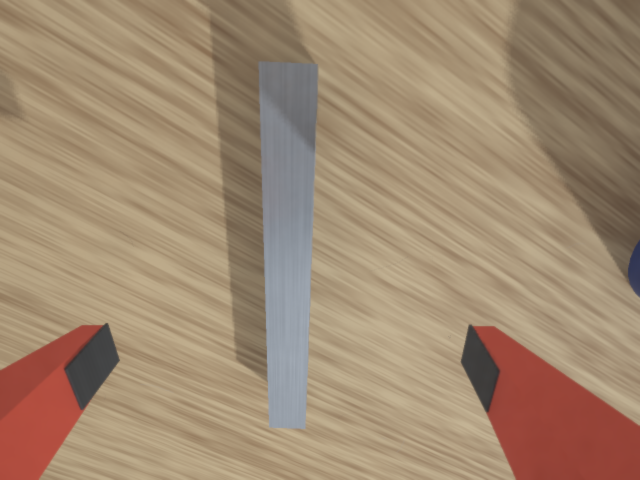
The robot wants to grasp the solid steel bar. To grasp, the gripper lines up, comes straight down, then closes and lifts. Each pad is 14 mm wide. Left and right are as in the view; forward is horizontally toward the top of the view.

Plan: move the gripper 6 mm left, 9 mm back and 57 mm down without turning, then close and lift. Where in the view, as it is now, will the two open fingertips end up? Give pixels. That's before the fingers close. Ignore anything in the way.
[175, 272] and [399, 273]

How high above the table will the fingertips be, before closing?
7 mm

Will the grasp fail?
No

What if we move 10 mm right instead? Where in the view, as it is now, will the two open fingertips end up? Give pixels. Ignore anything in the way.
[147, 342] and [497, 343]

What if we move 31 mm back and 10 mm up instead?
[122, 442] and [458, 444]

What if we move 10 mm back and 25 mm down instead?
[158, 318] and [434, 319]

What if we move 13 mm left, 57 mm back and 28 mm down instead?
[151, 402] and [386, 403]
